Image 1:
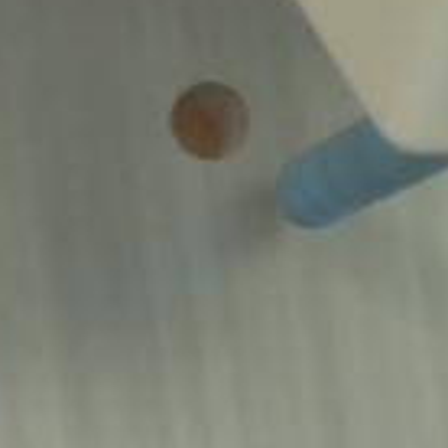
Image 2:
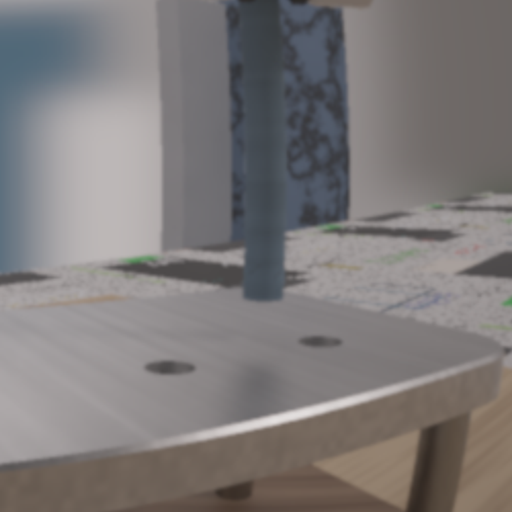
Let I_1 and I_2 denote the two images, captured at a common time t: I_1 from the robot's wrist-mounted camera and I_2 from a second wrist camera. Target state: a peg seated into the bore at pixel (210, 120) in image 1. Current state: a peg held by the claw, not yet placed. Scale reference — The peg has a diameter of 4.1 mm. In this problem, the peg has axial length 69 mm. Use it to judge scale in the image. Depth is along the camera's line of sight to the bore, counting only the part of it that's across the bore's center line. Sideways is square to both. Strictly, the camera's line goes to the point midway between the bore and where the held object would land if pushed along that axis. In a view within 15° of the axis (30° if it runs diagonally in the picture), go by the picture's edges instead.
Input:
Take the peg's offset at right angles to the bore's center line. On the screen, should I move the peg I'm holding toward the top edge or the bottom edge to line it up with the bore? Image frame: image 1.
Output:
top

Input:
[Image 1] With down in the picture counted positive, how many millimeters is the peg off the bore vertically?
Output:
6.2 mm

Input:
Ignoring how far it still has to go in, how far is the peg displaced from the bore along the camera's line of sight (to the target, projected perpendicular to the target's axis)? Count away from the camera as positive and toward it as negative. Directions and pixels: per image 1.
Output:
+0.9 mm
